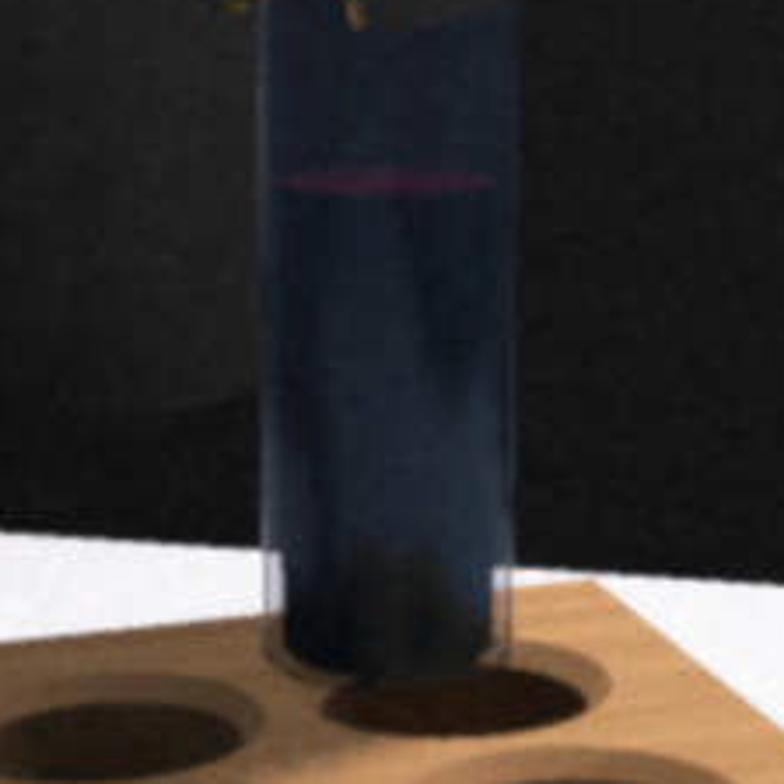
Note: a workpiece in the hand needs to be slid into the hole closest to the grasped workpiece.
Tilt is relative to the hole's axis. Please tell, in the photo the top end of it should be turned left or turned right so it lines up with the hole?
left
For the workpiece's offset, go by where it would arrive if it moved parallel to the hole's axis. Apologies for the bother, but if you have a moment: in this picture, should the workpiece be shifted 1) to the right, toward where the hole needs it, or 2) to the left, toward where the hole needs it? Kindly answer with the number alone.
1
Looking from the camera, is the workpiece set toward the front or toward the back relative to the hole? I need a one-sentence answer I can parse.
It is set toward the back.
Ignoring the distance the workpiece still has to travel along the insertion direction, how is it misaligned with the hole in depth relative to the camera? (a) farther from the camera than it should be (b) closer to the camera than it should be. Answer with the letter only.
a
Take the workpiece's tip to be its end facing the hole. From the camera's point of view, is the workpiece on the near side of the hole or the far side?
The far side.
